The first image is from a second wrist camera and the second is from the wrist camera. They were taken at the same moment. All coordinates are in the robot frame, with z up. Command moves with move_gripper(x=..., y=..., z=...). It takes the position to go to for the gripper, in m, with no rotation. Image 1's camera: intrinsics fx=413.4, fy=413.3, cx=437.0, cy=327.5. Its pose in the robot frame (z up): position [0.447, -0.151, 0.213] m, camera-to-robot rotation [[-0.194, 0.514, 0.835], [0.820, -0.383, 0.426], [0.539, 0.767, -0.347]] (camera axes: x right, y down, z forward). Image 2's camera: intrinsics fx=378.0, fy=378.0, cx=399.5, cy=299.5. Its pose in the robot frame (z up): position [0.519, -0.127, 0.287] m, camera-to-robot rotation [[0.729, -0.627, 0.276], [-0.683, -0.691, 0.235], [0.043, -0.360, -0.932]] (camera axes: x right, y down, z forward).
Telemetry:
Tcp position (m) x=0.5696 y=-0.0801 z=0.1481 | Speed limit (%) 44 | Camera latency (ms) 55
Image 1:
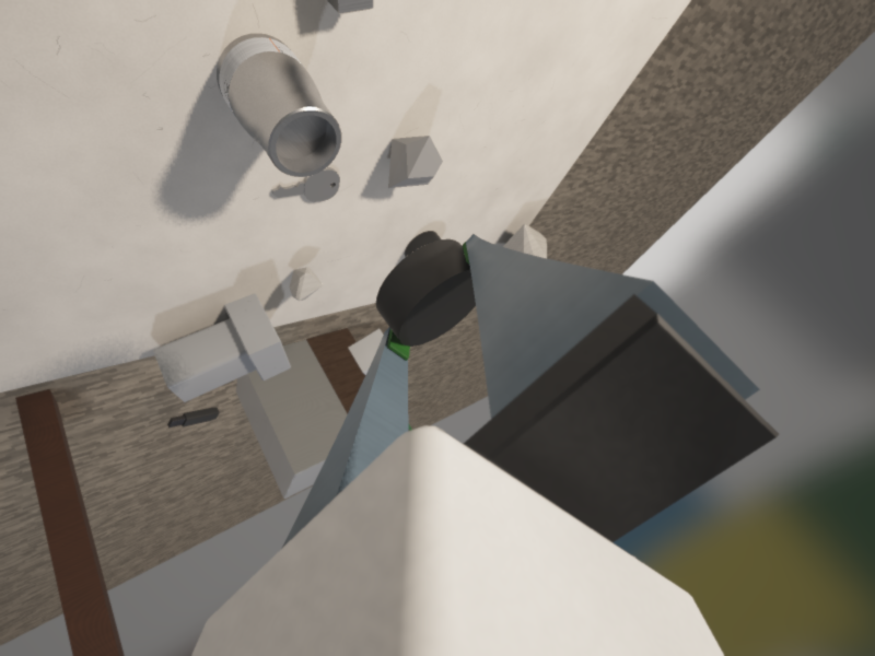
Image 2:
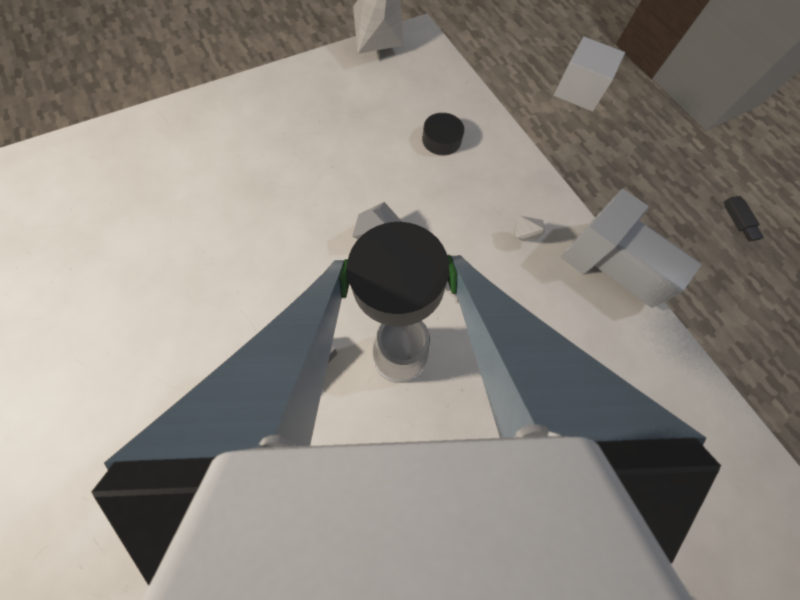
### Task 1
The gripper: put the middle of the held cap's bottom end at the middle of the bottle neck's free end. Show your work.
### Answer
Now at x=0.5696 y=-0.0801 z=0.1481
Move by x=0.0051 y=-0.0040 z=-0.0892
x: 0.5696 + 0.0051 = 0.5747
y: -0.0801 - 0.0040 = -0.0841
z: 0.1481 - 0.0892 = 0.0589
Answer: move_gripper(x=0.5747, y=-0.0841, z=0.0589)

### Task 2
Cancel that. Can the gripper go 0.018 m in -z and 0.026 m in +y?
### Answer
move_gripper(x=0.5696, y=-0.0541, z=0.1301)
